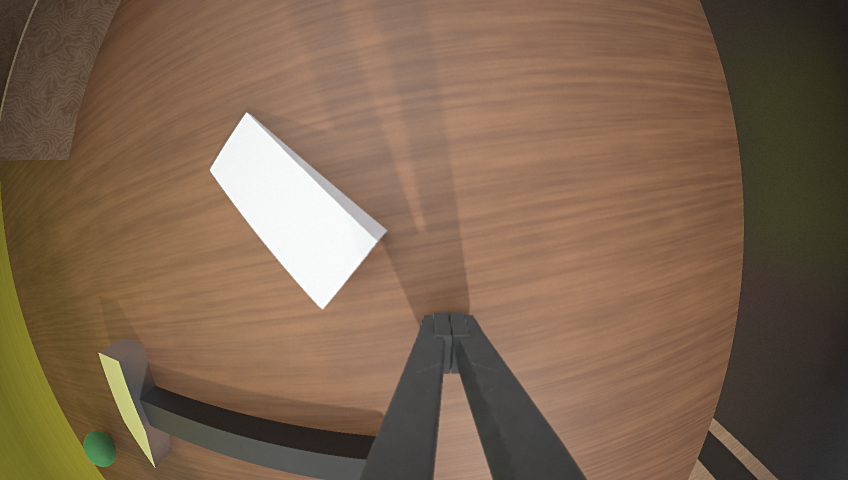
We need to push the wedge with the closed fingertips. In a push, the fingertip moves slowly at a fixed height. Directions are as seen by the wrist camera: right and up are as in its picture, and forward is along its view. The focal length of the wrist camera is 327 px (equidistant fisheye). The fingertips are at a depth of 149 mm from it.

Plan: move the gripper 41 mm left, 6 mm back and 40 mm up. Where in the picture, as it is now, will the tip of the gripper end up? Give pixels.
[357, 245]

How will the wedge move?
It slides along with almost no turn.
